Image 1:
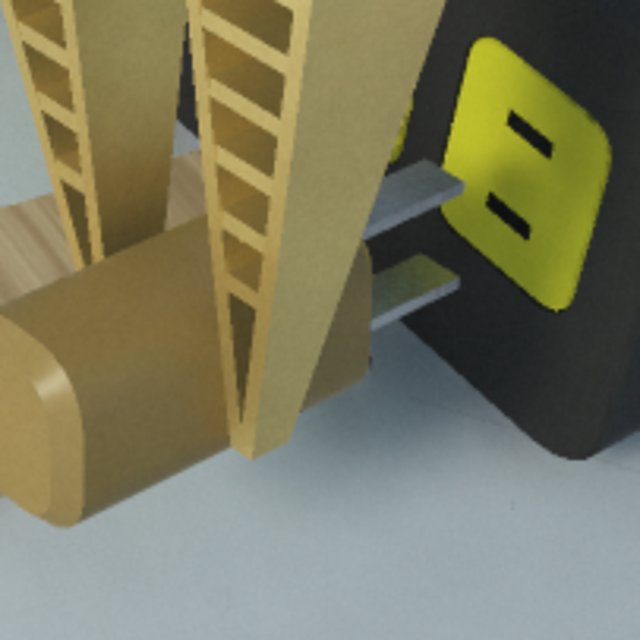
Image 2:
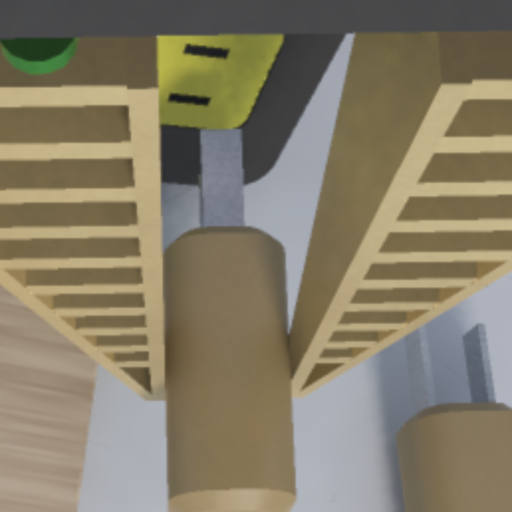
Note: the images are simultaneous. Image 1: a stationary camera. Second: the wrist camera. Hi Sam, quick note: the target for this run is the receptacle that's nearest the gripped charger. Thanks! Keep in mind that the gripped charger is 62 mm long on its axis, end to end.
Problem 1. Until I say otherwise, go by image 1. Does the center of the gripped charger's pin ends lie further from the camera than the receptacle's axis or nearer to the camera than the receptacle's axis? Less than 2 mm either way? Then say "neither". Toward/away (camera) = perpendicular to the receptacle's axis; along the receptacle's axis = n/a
Nearer
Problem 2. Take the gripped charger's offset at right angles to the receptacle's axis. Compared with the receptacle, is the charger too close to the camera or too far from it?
Too close
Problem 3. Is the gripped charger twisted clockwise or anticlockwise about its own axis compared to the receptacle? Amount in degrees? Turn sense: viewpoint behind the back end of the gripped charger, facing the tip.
12 deg anticlockwise
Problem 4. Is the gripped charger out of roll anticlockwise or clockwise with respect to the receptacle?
Anticlockwise
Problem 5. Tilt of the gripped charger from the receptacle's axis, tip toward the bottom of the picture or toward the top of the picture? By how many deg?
0 deg
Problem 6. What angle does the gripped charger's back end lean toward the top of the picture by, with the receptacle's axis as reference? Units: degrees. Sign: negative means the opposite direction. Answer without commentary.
0
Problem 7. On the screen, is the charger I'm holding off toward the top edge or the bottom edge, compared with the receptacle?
bottom
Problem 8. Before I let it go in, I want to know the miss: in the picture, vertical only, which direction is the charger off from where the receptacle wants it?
Down
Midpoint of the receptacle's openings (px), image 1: [519, 175]
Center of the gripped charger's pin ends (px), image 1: [444, 222]
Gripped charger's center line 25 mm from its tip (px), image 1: [277, 301]
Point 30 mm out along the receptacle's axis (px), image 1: [326, 266]
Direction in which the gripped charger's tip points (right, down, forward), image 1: [0.79, -0.31, 0.52]
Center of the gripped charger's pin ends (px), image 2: [218, 153]
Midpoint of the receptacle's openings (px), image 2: [197, 76]
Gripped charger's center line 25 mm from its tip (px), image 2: [223, 296]
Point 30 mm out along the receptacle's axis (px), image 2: [202, 242]
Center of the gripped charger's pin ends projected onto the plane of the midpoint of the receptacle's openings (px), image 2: [216, 71]
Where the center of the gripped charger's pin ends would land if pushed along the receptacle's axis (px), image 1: [538, 178]
